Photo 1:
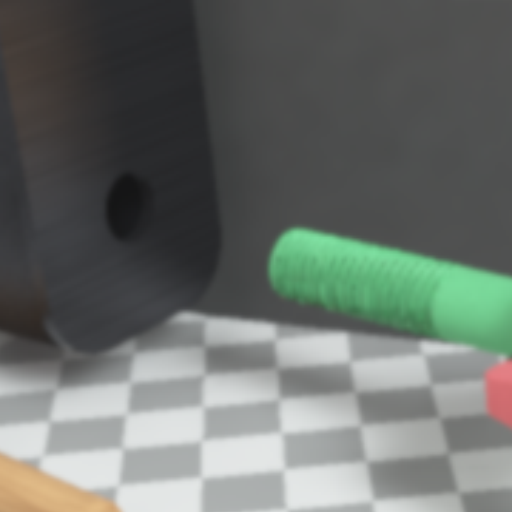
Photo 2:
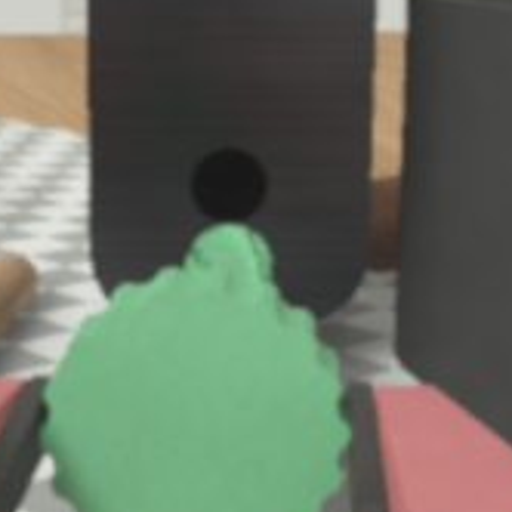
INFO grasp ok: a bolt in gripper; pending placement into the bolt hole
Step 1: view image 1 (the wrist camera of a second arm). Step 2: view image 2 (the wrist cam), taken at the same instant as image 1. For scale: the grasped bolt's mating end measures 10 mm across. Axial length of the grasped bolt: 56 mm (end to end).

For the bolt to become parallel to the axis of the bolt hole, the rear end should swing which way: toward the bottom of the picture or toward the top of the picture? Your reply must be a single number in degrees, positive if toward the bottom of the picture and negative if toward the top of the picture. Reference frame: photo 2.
+0.3

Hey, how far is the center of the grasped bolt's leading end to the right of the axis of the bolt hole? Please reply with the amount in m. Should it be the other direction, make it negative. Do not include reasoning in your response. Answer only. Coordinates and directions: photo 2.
-0.0011

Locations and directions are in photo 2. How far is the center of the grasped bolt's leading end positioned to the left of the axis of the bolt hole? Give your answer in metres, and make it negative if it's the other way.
+0.0011

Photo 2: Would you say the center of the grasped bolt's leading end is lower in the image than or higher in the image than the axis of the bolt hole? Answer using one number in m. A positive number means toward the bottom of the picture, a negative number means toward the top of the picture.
+0.0032

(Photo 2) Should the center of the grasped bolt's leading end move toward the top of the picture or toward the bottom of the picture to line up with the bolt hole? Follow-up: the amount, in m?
Up, 0.0032 m

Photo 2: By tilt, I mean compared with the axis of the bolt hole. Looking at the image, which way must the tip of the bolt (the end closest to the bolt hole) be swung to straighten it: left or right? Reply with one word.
left
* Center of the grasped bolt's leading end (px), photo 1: (292, 263)
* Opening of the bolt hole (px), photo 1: (129, 207)
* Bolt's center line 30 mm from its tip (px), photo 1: (460, 305)
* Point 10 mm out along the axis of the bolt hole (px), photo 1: (179, 217)
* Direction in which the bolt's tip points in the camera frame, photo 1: [-0.76, -0.29, 0.58]
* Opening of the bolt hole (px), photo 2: (229, 186)
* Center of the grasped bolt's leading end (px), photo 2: (229, 265)
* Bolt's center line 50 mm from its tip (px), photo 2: (199, 411)
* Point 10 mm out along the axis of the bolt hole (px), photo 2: (232, 201)
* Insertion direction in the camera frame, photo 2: [-0.08, -0.22, 0.97]
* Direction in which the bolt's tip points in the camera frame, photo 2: [0.00, -0.22, 0.98]
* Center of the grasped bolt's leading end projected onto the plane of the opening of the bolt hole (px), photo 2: (221, 209)
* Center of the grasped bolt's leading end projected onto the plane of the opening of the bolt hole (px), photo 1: (128, 230)
